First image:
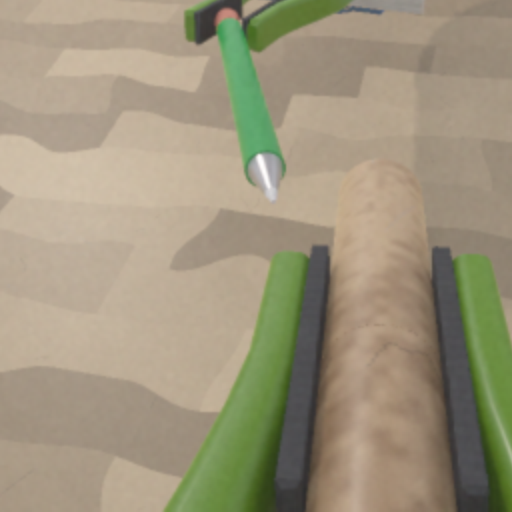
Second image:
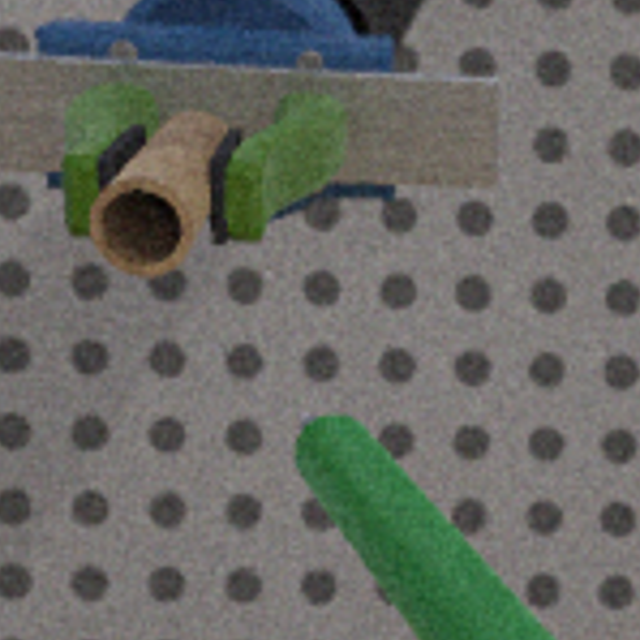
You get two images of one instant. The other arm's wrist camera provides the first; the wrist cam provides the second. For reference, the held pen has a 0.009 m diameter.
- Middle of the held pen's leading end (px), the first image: (273, 201)
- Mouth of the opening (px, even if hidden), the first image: (380, 196)
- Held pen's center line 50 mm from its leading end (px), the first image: (249, 106)
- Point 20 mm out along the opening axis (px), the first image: (380, 141)
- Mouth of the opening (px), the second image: (141, 227)
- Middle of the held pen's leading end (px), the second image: (305, 416)
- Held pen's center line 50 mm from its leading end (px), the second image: (427, 568)
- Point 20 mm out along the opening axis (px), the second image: (118, 260)
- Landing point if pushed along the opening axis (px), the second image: (313, 355)
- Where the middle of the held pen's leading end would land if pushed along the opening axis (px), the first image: (250, 287)
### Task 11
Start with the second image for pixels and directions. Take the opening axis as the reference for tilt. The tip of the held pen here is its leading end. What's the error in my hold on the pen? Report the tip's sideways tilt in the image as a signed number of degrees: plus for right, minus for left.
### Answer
-15°
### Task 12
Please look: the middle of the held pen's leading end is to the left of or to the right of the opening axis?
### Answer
Right
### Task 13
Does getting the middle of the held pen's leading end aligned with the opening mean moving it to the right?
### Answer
No
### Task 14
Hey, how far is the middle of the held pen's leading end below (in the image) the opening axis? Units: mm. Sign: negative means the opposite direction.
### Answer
18
